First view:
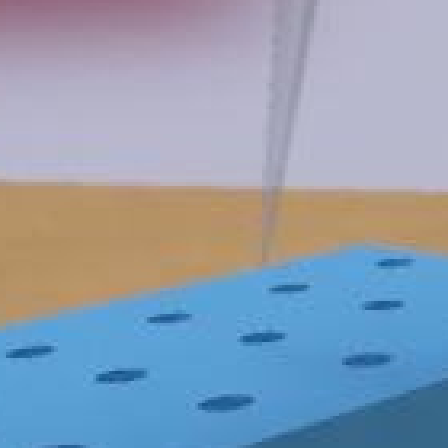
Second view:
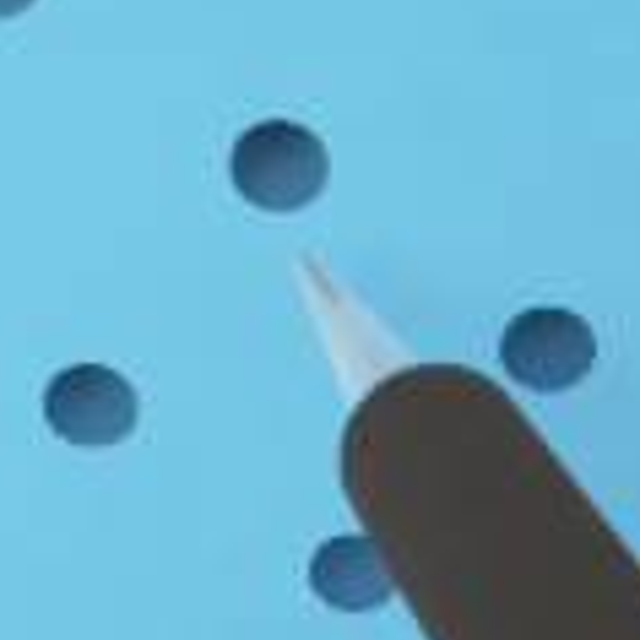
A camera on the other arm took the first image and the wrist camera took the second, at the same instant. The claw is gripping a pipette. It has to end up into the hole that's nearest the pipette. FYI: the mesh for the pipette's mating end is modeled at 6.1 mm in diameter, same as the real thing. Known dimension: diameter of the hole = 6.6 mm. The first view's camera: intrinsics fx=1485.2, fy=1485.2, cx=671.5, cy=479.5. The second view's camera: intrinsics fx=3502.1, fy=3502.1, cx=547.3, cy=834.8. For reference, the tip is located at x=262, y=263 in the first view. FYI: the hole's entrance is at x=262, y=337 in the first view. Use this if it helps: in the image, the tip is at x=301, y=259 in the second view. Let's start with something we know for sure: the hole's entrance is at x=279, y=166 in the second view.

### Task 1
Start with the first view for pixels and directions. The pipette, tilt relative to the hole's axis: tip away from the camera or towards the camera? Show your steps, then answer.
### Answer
If it were straight, the pipette would be seen about 79° from end-on
It's seen about 88° from end-on
Its back end leans 88 - 79 = 9° away from the camera, so its tip points towards the camera
Answer: towards
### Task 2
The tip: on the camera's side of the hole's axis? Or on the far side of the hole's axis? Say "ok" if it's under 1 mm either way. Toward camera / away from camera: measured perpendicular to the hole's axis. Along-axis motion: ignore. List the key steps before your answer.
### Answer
The first view: tip at x=262, y=263, hole at x=262, y=337
The second view: tip at x=301, y=259, hole at x=279, y=166
Let g be the gap along the axis, d the offset away from the first view's camera, and s the offset to the right in the first view
s ≈ 1.3 mm
In the first view it looks 10.1 mm out along the axis: 0.97 g + 0.24 d = 10.1
In the second view it looks 5.6 mm out along the axis: 0.43 g - 0.83 d - 0.37 s = 5.6
Solving: g = 10.8 mm, d = -1.7 mm
Answer: camera's side
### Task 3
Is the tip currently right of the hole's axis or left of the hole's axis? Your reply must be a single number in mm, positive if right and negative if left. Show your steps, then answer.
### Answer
Tip at x=262, y=263, hole at x=262, y=337
Gap along the axis ≈ 10.8 mm
Pushed straight in, it lands at x=272, y=339
Its miss has a component of 9.7 px right
Scale that way ≈ 7.38 px/mm
Offset = 9.7 / 7.38 = 1.3 mm
Answer: 1.3
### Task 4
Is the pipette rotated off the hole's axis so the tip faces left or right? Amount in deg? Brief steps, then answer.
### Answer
Tip at x=262, y=263
30 mm back along its center line: x=291, y=40
If it were straight, that would be at x=232, y=35
The difference has a component of 58.9 px right
At about 7.79 px/mm, that's 58.9 / 7.79 = 7.6 mm
Its back end leans asin(7.6 / 30) = 15° that way, so its tip points left
Answer: 15° left
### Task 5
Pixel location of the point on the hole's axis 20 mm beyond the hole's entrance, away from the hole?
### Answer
x=243, y=194
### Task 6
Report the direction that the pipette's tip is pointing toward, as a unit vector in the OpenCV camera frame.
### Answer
[-0.17, 0.98, 0.13]
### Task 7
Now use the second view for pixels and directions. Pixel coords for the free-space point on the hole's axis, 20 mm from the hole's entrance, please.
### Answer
x=266, y=308
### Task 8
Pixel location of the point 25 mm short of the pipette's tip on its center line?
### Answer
x=370, y=362
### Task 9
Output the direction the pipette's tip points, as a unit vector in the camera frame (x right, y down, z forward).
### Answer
[-0.22, -0.38, 0.90]
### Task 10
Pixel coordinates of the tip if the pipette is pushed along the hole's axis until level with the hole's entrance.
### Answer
x=307, y=185
